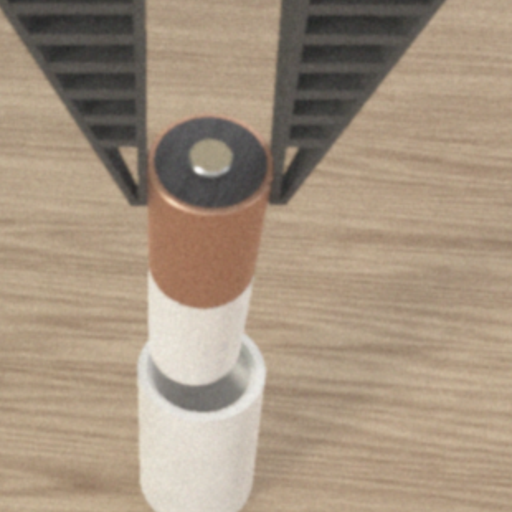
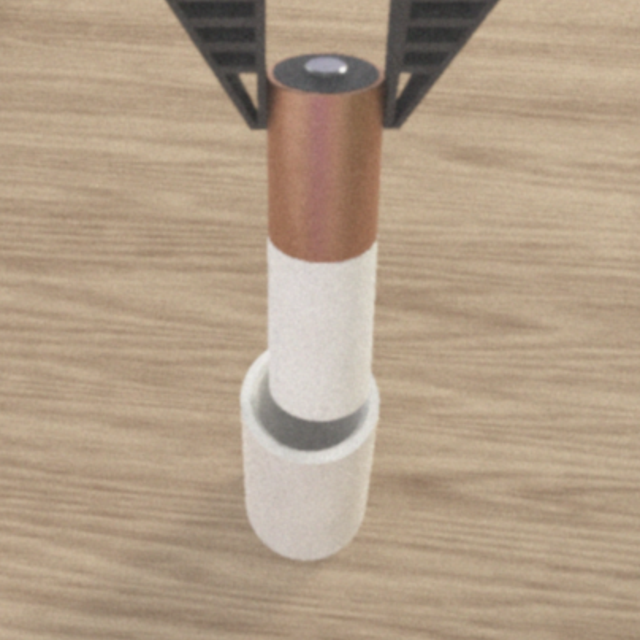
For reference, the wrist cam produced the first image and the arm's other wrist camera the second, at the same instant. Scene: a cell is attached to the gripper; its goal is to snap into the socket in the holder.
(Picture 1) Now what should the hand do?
Swing the cell's upper end 15° further from the camera, pivoting on its tip. Shift the cell 1.8 mm to the right and 1.4 mm nearer to the camera. Then slide it straight in.
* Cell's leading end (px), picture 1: [194, 342]
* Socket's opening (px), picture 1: [201, 367]
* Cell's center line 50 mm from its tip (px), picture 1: [205, 225]
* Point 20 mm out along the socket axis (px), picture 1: [204, 309]
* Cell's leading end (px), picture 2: [319, 384]
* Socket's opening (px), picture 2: [310, 396]
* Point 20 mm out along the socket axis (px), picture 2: [312, 341]
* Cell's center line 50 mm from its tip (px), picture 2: [323, 172]
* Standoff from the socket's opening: 7.3 mm
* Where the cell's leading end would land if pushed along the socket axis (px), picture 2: [318, 403]
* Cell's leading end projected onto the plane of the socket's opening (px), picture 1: [193, 362]
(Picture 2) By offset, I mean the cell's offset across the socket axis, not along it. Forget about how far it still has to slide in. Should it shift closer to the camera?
No
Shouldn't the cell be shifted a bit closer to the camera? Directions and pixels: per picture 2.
No
